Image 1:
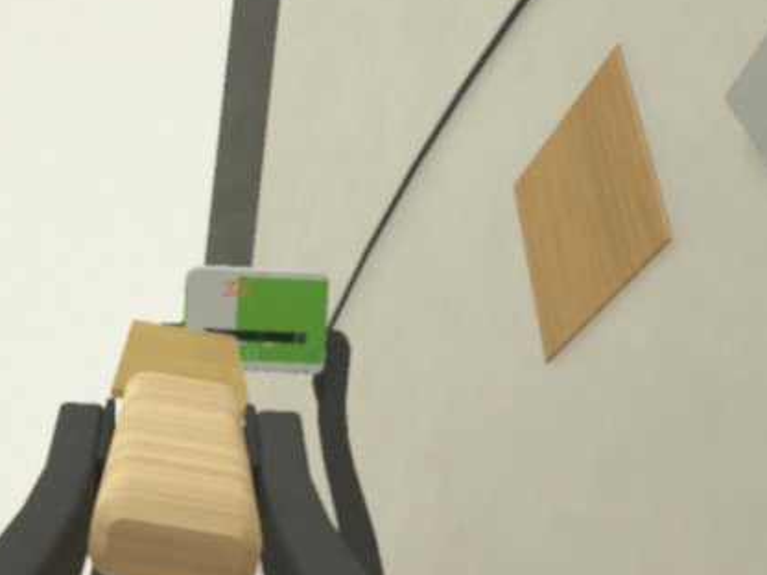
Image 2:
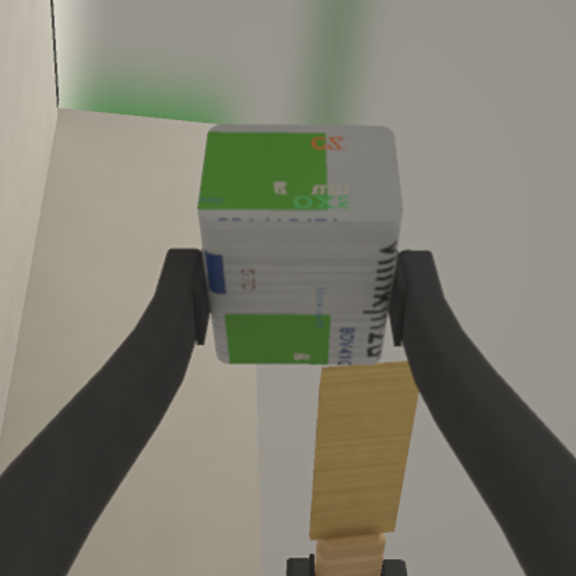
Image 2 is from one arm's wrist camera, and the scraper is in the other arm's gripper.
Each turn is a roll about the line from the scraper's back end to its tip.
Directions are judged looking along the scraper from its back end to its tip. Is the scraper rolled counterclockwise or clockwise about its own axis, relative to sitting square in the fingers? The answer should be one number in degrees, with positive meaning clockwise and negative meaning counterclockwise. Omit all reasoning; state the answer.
8
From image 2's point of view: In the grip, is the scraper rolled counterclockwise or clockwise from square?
Counterclockwise
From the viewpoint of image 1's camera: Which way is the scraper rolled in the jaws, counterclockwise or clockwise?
Clockwise
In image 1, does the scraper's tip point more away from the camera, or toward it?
Away
